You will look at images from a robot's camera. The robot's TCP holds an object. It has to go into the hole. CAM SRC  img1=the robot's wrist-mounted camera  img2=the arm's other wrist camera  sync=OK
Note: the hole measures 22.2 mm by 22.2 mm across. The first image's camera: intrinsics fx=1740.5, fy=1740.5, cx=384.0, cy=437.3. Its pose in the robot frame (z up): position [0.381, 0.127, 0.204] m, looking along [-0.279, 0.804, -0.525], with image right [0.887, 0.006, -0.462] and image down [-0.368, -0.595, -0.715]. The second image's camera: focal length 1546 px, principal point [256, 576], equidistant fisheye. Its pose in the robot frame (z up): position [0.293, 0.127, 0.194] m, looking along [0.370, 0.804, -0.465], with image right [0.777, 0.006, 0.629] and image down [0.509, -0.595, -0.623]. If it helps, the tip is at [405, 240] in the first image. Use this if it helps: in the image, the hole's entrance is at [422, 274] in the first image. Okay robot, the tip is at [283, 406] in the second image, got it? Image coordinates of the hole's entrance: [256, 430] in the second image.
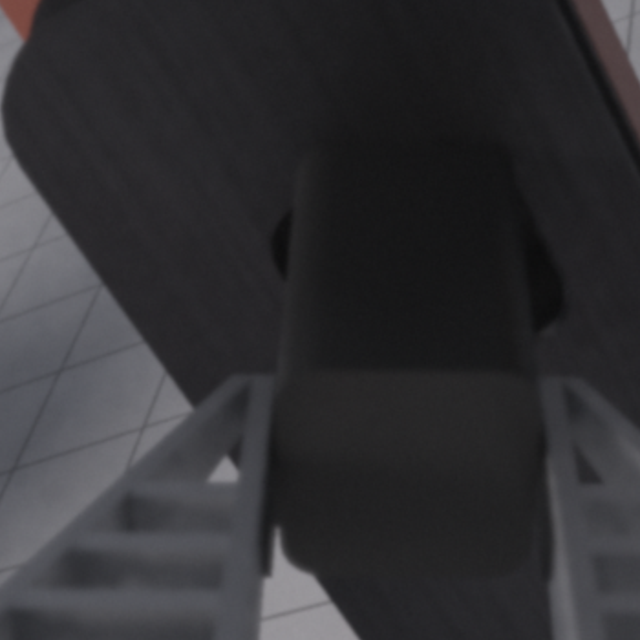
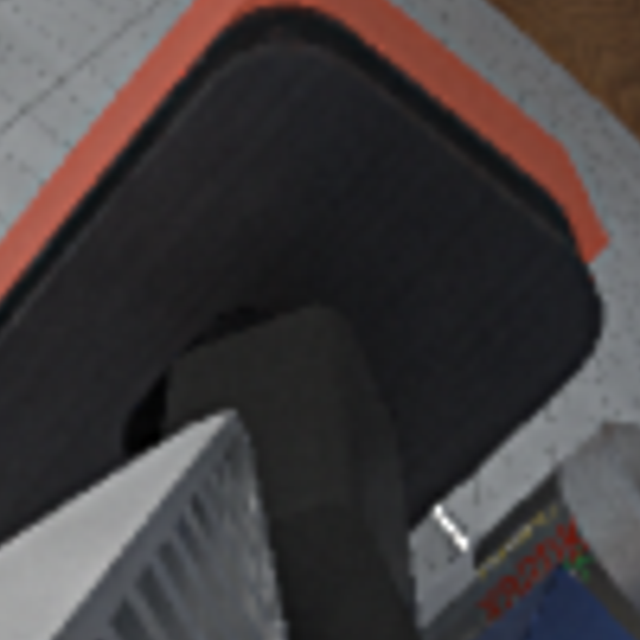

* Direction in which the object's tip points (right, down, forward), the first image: [0.01, -0.59, 0.80]
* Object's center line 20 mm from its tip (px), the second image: [285, 515]
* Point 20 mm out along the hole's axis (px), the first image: [425, 400]
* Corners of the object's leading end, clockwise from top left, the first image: [296, 142], [517, 144], [507, 330], [301, 329]

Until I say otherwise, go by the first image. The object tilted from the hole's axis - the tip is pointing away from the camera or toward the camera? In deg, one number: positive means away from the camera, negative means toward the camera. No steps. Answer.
0
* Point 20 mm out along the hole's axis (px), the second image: [255, 540]
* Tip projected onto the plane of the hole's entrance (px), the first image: [405, 239]
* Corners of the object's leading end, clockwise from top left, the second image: [158, 362], [336, 295], [404, 449], [235, 508]
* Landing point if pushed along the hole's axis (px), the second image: [283, 405]

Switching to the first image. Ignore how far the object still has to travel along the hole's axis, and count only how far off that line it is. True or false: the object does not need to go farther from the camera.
False

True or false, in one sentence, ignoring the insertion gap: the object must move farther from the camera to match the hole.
True, it must move farther from the camera.

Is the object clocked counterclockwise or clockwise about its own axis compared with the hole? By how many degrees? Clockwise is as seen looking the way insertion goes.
Clockwise, 28 deg

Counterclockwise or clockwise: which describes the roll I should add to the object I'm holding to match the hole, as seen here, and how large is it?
Counterclockwise, 28°.
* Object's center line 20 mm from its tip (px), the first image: [406, 363]
